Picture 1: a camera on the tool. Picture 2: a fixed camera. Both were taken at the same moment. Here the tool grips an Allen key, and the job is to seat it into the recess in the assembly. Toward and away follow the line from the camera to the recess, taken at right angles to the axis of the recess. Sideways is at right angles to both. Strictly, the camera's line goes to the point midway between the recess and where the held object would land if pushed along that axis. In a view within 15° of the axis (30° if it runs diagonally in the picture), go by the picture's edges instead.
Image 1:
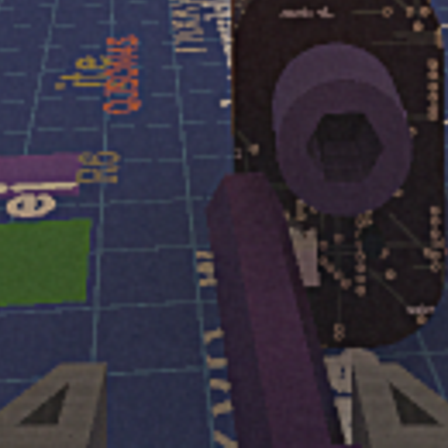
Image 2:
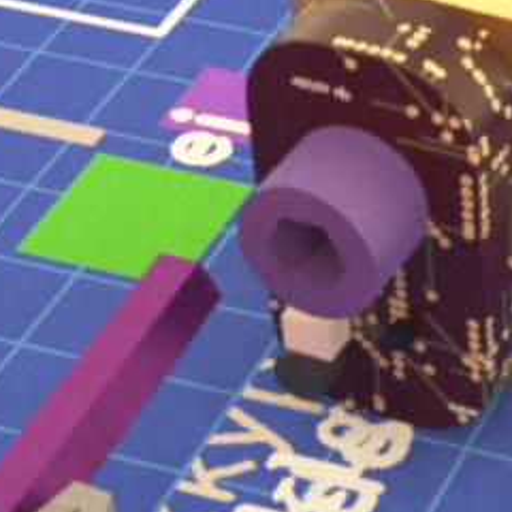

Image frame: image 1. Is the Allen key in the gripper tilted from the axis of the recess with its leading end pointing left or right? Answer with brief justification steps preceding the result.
Leading end at (243, 204)
30 mm back along its center line: (277, 372)
If it were straight, that would be at (247, 372)
The difference has a component of 29.5 px right
At about 10.98 px/mm, that's 29.5 / 10.98 = 2.7 mm
Its tail end leans asin(2.7 / 30) = 5° that way, so its leading end points left
Final answer: left
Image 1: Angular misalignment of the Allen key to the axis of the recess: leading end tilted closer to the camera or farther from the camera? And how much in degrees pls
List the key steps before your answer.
If it were straight, the Allen key would be seen about 27° from end-on
It's seen about 28° from end-on
Its tail end leans 28 - 27 = 1° farther from the camera, so its leading end points closer to the camera
Final answer: closer, 1°
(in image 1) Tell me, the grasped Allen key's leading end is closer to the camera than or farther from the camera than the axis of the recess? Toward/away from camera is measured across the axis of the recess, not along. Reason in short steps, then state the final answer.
Image 1: leading end at (243, 204), recess at (344, 147)
Image 2: leading end at (185, 283), recess at (306, 254)
Let g be the gap along the axis, d the offset away from image 1's camera, and s the offset to the right in image 1
s ≈ -12.8 mm
In image 1 it looks 3.6 mm out along the axis: 0.42 g + 0.9 d + 0.09 s = 3.6
In image 2 it looks 10.8 mm out along the axis: 0.74 g + 0.5 d - 0.45 s = 10.8
Solving: g = 4.7 mm, d = 3.1 mm
Final answer: farther
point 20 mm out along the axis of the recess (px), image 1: (364, 235)
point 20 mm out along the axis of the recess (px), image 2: (208, 366)
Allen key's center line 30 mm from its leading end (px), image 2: (51, 463)
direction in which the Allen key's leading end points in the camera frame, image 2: [0.32, -0.67, 0.67]
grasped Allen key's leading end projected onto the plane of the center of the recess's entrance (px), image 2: (208, 259)
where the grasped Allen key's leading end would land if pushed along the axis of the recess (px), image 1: (243, 185)
